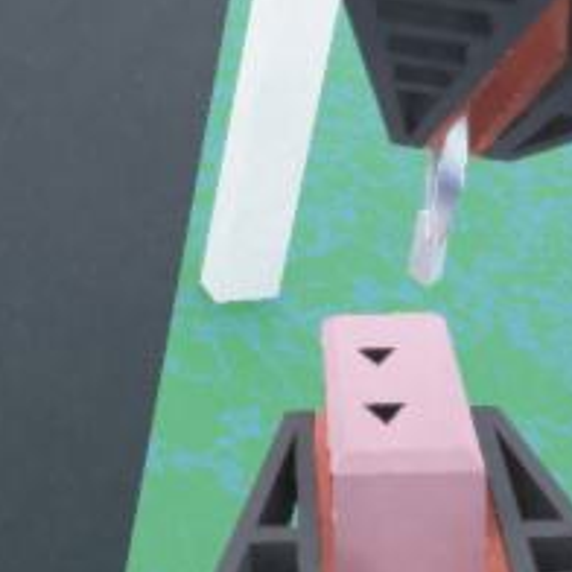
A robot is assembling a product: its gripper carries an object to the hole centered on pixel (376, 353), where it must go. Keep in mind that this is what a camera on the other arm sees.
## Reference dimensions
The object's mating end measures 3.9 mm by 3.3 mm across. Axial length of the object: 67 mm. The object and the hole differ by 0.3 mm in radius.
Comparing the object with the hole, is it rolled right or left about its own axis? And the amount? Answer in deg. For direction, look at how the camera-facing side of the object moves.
Hard to tell from this view: somewhere between 6° left and 35° right. A closer look or another angle would help.
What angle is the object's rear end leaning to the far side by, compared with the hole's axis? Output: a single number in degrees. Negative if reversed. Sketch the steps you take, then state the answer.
If it were straight, the object would be seen about 64° from end-on
It's seen about 67° from end-on
Its rear end leans 67 - 64 = 3° to the far side, so its tip points to the near side
=> +3
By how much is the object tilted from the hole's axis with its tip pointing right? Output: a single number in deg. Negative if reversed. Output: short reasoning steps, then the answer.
Tip at [424, 279]
10 mm back along its center line: [440, 198]
If it were straight, that would be at [423, 197]
The difference has a component of 17.4 px right
At about 8.97 px/mm, that's 17.4 / 8.97 = 1.9 mm
Its rear end leans asin(1.9 / 10) = 11° that way, so its tip points left
=> -11
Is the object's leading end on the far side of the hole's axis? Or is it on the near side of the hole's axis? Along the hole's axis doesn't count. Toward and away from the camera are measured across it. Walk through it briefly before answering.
Tip at [424, 279], hole at [376, 353]
Gap along the axis ≈ 12.1 mm
Pushed straight in, it lands at [426, 375]
Its miss has a component of 20.7 px to the near side
Scale that way ≈ 4.32 px/mm
Offset = 20.7 / 4.32 = 4.8 mm
=> Near side
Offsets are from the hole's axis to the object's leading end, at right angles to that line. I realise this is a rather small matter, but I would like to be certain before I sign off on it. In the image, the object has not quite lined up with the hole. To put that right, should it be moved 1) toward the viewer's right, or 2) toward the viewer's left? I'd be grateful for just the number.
2
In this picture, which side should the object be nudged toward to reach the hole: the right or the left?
It should be nudged toward the left.
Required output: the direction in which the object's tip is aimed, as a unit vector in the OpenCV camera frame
[-0.15, 0.97, 0.20]
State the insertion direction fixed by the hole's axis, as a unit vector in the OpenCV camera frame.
[0.05, 0.98, 0.22]
